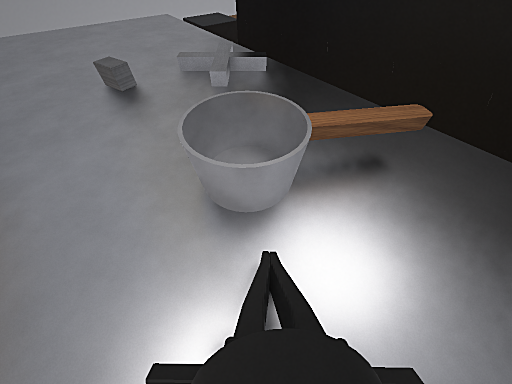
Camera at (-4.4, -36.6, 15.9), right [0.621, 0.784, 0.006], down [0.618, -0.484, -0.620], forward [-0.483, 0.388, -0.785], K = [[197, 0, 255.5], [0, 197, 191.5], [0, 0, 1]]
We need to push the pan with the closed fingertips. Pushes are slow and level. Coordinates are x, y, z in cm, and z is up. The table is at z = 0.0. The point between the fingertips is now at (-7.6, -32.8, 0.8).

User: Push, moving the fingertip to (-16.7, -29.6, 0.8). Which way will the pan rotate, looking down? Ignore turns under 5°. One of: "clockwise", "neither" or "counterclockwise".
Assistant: clockwise
